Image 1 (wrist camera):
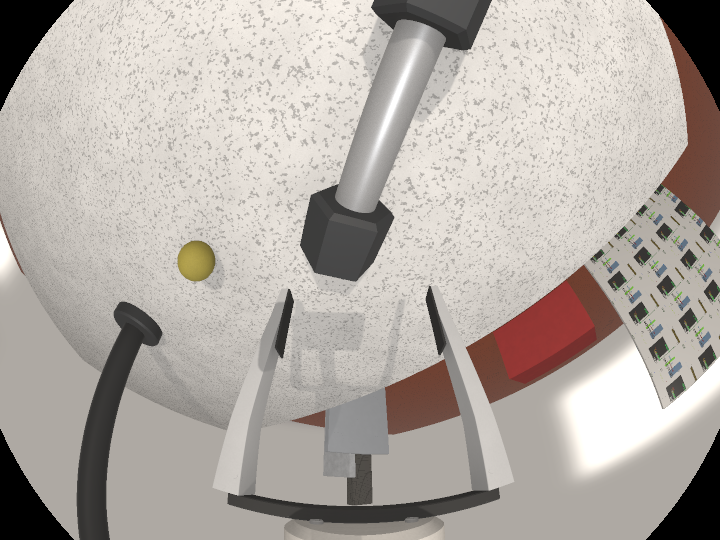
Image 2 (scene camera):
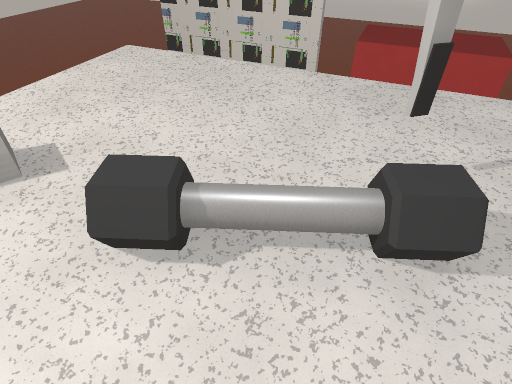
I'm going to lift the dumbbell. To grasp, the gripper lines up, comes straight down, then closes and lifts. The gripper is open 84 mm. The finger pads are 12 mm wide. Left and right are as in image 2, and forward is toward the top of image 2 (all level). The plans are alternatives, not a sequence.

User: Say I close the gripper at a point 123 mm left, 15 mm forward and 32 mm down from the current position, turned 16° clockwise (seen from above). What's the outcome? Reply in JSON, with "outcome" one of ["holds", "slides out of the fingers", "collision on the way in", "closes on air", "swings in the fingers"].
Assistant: {"outcome": "swings in the fingers"}

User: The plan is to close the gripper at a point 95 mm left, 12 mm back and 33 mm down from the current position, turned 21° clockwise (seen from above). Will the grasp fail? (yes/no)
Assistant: no

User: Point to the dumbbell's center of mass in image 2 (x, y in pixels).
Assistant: (280, 208)

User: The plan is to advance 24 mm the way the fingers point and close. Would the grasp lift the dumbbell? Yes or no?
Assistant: No

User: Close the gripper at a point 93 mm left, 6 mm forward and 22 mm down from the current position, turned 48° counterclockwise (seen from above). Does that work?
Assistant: No.

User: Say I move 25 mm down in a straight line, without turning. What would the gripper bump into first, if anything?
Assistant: Nothing

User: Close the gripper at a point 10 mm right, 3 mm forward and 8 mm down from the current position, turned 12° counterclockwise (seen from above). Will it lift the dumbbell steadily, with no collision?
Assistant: No

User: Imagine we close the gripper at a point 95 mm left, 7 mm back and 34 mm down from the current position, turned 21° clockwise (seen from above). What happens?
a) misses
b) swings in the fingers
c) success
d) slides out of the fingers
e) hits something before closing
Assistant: c
